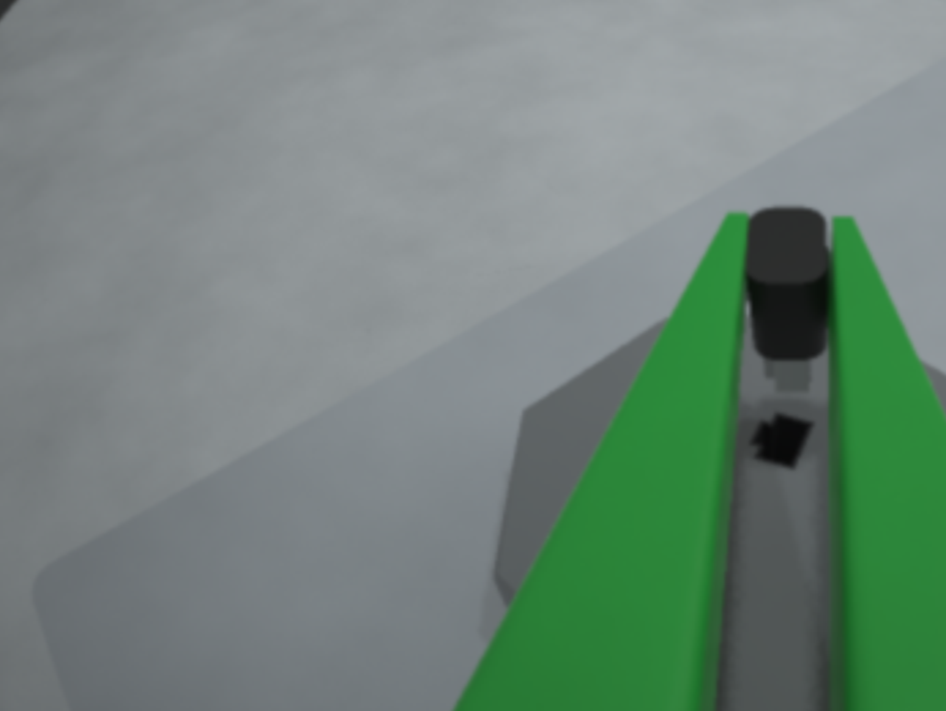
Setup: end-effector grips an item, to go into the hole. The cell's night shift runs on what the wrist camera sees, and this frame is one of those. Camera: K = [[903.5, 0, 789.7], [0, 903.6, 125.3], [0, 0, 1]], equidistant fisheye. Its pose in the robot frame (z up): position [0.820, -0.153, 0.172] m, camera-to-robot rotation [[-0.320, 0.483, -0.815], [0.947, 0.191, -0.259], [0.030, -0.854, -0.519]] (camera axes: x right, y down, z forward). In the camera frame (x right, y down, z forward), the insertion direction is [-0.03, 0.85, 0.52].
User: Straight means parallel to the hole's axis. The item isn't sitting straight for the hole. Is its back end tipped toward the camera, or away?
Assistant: Toward
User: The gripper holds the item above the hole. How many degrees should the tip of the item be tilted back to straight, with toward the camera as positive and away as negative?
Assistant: +11°
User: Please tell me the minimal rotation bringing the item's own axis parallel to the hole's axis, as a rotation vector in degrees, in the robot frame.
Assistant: [0, -11, 0]
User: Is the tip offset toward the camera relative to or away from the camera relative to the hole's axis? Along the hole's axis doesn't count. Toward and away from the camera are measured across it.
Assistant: Away
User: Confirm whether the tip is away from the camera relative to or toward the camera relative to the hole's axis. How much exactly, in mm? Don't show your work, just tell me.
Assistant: Away, 3 mm
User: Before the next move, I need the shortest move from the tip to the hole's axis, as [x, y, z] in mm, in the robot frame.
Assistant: [3.2, -0.2, 0.0]
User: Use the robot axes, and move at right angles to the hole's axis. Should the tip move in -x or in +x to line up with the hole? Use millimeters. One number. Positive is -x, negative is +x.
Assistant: -3
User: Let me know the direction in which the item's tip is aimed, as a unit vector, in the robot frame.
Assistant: [-0.19, 0.00, -0.98]
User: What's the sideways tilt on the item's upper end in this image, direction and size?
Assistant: Left, 3°
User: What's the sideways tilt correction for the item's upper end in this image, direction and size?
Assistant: Right, 3°
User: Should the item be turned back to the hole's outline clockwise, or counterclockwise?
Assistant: clockwise
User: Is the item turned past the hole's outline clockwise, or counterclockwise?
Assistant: counterclockwise
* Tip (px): (793, 368)
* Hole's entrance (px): (784, 440)
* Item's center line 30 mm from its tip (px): (788, 274)
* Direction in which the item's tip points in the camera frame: [0.03, 0.75, 0.67]
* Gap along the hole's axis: 19 mm
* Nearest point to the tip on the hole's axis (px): (787, 379)
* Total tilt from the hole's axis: 11°
